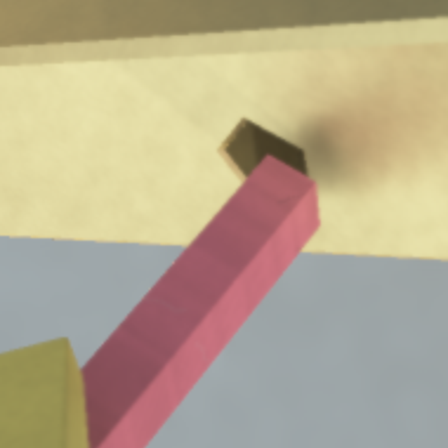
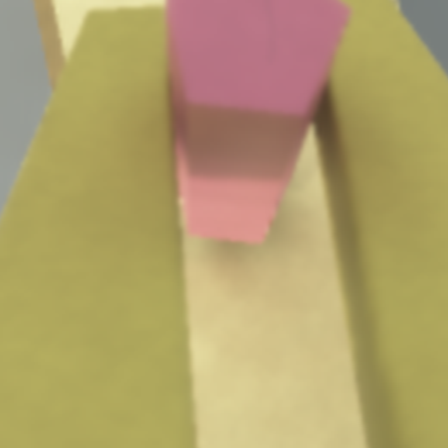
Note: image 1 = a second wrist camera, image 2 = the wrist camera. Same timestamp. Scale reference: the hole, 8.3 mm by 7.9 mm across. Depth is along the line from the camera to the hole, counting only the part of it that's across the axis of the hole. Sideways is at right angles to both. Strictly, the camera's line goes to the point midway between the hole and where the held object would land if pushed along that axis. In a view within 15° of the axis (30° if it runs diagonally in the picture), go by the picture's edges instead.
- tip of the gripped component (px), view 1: (284, 193)
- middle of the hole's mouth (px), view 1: (266, 165)
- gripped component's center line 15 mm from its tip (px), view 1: (186, 311)
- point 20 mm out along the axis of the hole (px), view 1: (131, 325)
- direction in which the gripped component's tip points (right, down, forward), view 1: [0.58, -0.46, 0.67]
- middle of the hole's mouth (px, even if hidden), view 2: (227, 137)
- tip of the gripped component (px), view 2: (230, 189)
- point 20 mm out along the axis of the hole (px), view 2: (218, 80)
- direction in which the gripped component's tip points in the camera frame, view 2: [-0.05, 0.19, 0.98]
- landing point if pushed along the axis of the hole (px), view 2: (231, 195)
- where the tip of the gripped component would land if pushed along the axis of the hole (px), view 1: (303, 171)

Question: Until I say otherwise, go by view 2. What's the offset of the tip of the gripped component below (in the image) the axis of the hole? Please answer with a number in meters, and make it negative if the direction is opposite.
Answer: 0.004

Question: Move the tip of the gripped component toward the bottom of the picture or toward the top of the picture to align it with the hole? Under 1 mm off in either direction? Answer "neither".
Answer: up

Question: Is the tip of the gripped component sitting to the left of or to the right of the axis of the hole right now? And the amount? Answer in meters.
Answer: 0.000 m

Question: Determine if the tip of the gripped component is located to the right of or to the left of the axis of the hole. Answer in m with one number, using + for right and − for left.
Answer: 0.000

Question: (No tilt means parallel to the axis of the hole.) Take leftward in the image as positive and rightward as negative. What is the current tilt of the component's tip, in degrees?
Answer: 2°

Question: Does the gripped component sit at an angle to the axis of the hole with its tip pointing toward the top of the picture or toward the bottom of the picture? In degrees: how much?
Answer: 1 degree up

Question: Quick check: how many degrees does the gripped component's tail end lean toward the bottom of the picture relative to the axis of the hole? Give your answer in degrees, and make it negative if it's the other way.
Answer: 1

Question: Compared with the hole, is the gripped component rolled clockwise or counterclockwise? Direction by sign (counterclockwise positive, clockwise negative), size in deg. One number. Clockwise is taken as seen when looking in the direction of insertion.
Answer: -1

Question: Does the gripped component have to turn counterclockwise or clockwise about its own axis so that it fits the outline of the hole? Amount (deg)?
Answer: 1 degree counterclockwise
